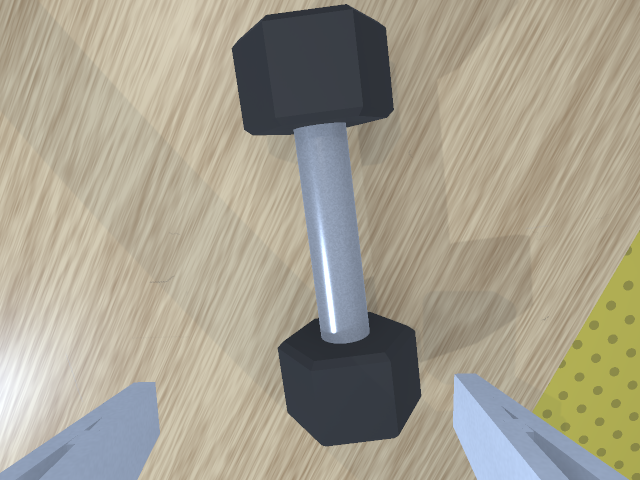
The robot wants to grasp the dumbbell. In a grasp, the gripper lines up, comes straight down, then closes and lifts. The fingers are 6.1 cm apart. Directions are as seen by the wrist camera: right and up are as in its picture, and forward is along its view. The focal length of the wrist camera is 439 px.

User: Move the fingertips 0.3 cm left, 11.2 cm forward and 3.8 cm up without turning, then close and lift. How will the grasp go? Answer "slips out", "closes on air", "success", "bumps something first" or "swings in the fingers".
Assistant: slips out
